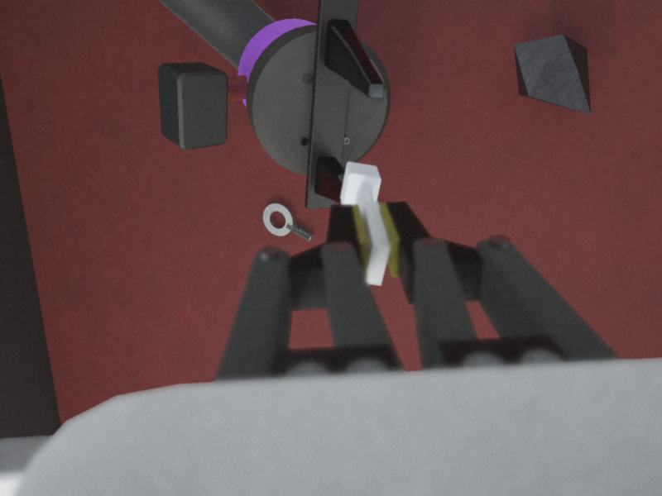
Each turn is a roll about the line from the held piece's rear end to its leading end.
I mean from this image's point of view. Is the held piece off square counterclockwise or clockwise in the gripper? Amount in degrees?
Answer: clockwise, 12°

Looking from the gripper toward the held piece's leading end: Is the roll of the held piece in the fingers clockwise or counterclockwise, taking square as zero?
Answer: clockwise

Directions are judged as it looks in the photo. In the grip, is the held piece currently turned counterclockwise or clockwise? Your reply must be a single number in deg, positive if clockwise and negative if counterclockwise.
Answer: 12
